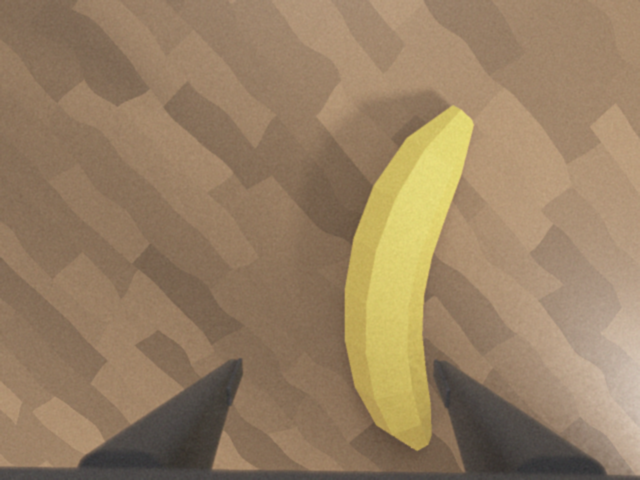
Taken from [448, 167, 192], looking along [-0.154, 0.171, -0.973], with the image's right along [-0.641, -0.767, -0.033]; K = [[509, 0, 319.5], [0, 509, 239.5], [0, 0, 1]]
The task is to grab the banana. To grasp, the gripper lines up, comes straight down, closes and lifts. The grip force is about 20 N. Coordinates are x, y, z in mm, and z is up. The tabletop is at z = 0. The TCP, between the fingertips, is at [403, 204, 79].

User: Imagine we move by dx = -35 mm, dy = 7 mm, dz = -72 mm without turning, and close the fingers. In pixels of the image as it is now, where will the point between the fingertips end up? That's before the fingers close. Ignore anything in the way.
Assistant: [380, 355]

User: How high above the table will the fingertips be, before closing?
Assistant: 7 mm

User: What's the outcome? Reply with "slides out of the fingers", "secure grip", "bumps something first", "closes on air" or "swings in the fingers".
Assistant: secure grip

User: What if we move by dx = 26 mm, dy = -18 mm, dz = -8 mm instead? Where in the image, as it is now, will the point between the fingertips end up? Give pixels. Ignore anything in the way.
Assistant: [324, 233]

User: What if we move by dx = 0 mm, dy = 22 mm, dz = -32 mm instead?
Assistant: [282, 358]

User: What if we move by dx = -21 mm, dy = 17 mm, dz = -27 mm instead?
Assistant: [339, 406]

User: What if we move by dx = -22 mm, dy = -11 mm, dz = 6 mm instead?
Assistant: [433, 417]

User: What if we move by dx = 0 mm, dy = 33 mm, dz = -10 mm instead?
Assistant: [243, 420]

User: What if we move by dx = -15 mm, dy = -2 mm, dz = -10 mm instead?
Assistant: [379, 382]
